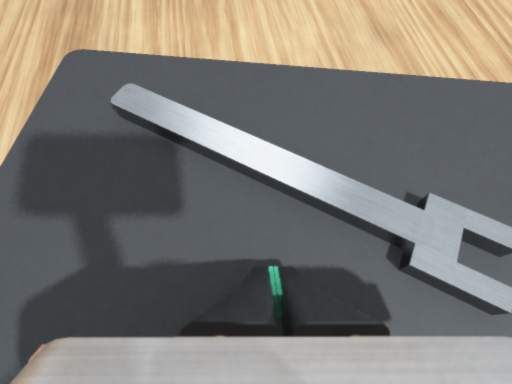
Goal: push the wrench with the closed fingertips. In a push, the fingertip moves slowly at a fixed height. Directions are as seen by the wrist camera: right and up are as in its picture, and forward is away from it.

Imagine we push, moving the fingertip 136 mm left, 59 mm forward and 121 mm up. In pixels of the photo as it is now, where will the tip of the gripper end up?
(48, 53)

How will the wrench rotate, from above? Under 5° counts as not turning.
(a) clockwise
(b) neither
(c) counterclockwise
b

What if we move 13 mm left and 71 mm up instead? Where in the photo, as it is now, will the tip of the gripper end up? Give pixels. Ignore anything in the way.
(240, 106)

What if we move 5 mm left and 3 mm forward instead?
(260, 274)

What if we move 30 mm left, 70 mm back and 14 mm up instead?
(123, 311)
